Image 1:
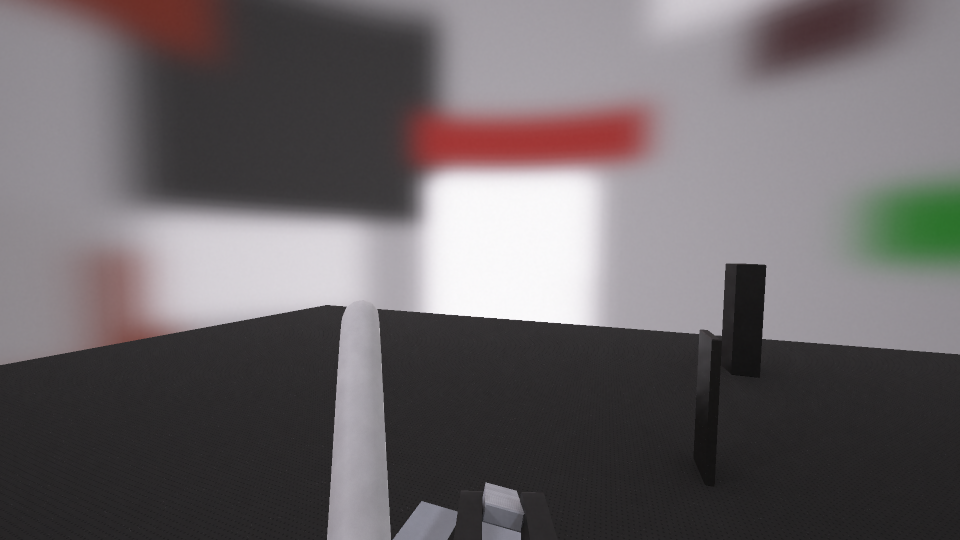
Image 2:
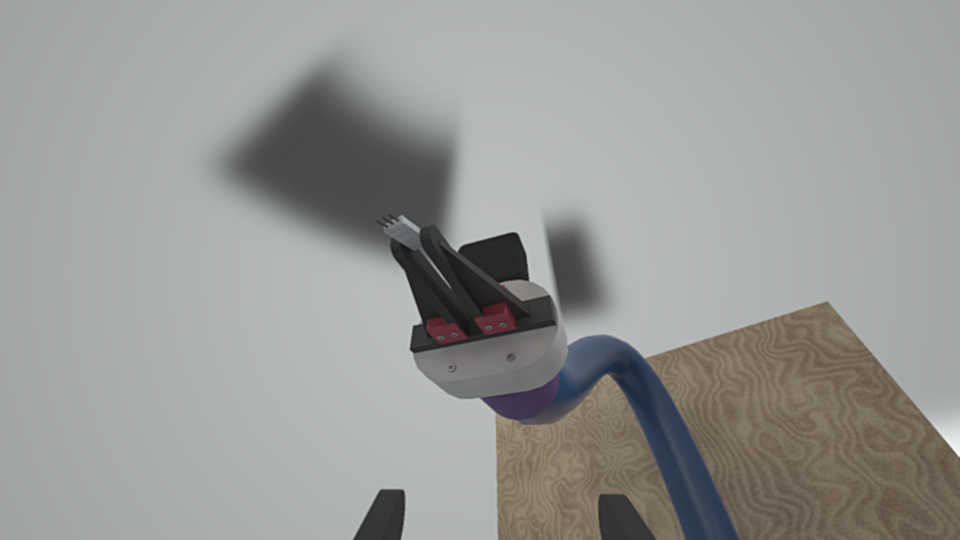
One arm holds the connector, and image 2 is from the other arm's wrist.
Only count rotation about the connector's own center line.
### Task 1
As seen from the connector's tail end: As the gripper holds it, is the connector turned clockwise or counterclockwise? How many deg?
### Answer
12° clockwise
